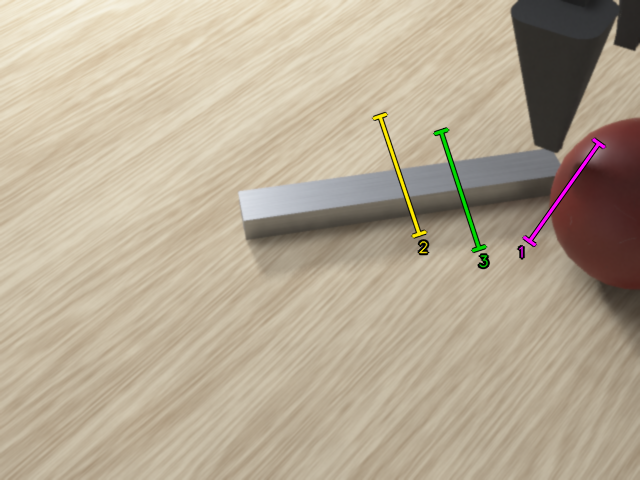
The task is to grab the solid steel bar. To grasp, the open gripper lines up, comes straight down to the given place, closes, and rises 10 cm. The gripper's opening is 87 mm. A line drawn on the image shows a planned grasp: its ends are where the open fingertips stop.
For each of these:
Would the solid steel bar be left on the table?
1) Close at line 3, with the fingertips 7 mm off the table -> No
